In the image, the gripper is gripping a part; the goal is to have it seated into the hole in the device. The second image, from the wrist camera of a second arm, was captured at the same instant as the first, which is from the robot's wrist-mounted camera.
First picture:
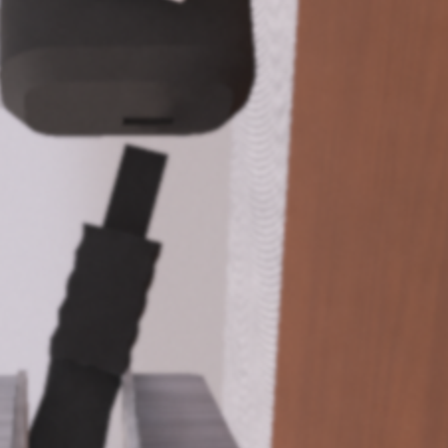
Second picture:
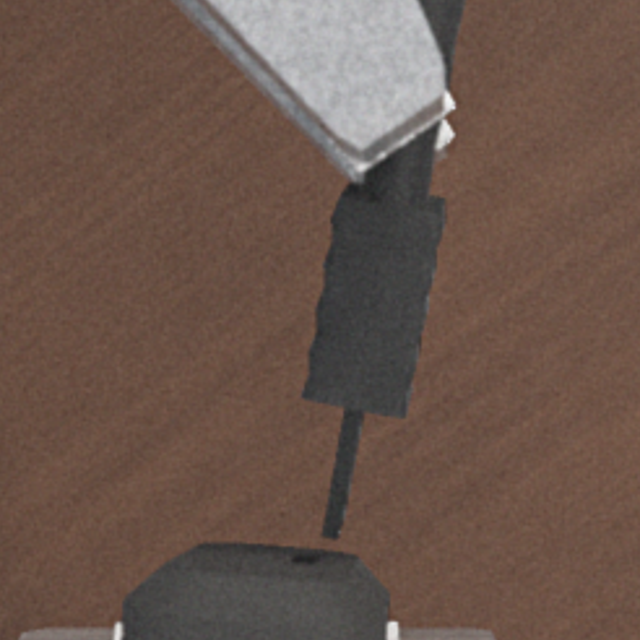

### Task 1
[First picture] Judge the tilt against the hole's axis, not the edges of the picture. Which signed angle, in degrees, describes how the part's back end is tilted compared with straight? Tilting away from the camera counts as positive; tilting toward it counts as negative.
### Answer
+6°

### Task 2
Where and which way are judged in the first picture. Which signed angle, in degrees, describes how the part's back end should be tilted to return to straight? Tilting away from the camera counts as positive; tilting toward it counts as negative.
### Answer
-6°

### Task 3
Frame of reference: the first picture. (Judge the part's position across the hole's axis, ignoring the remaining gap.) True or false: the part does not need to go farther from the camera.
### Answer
True

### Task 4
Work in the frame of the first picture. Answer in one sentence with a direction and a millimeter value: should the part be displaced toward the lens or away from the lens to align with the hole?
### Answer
It should be displaced 2 mm toward the lens.

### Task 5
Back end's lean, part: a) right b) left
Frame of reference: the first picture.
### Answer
b

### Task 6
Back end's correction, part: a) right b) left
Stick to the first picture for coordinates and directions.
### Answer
a

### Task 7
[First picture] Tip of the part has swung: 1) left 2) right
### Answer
2
